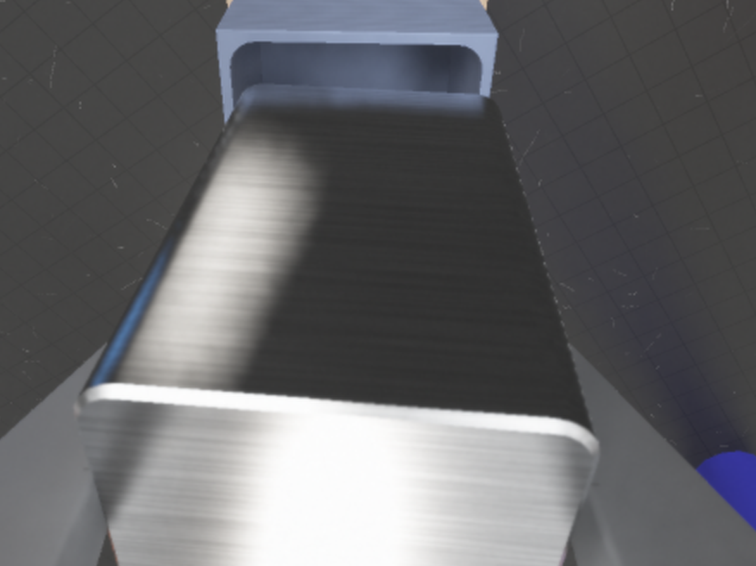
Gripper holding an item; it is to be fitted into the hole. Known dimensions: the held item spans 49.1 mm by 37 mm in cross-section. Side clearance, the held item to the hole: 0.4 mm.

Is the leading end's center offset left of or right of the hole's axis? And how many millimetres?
right, 2.2 mm
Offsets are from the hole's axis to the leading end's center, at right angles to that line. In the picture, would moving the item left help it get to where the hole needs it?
Yes
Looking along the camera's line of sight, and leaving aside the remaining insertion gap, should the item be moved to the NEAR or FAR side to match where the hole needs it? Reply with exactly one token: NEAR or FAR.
NEAR
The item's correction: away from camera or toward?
Toward the camera.
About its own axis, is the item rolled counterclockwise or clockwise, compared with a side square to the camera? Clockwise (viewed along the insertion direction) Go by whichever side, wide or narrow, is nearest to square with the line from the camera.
counterclockwise
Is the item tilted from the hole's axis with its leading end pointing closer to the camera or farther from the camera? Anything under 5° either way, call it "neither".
neither
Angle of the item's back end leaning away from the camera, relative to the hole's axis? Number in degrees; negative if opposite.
-1.0
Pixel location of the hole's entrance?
(354, 130)
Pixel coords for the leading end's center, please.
(365, 173)
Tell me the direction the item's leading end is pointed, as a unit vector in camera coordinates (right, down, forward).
[0.08, -0.52, 0.85]
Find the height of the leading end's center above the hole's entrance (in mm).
10.4 mm
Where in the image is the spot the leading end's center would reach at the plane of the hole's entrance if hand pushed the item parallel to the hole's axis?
(365, 148)
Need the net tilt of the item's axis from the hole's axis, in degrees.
3.6°
